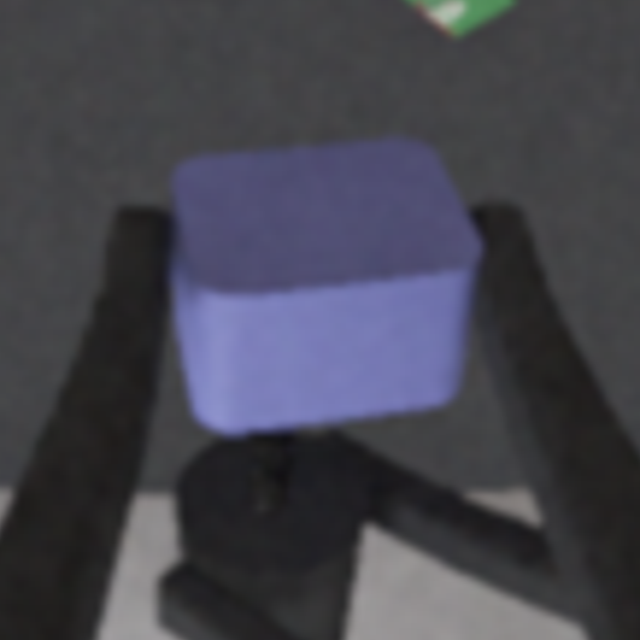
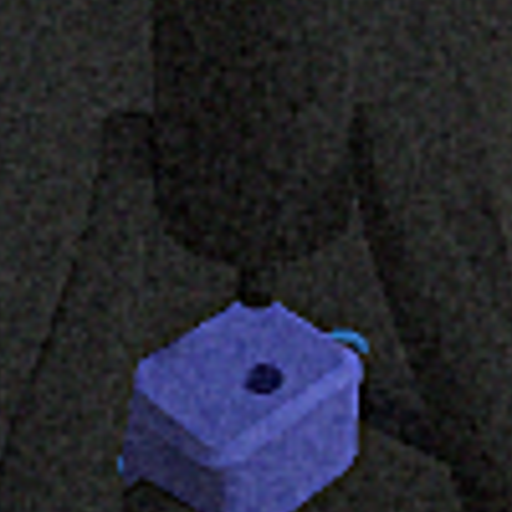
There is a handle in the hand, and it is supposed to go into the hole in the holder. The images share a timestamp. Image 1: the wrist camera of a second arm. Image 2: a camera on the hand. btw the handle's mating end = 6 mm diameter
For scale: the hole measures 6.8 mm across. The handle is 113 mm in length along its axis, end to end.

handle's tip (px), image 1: (273, 415)
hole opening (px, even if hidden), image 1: (316, 383)
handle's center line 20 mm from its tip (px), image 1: (270, 505)
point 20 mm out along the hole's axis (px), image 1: (309, 481)
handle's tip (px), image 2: (257, 298)
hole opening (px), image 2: (261, 379)
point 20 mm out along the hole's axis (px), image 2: (261, 283)
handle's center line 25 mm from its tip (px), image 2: (254, 167)
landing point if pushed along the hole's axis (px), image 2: (258, 349)
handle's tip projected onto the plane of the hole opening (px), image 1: (275, 358)

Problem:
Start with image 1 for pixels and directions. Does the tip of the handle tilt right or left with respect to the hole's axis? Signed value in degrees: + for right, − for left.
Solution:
0

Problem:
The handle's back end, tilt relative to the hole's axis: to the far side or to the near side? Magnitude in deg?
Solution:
1 degree to the far side

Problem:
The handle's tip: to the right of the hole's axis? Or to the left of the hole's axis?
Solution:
left

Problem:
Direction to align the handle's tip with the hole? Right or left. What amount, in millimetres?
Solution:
5.4 mm right

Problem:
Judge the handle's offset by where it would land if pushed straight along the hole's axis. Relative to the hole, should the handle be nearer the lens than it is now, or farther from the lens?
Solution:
Nearer

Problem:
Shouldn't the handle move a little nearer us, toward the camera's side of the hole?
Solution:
Yes
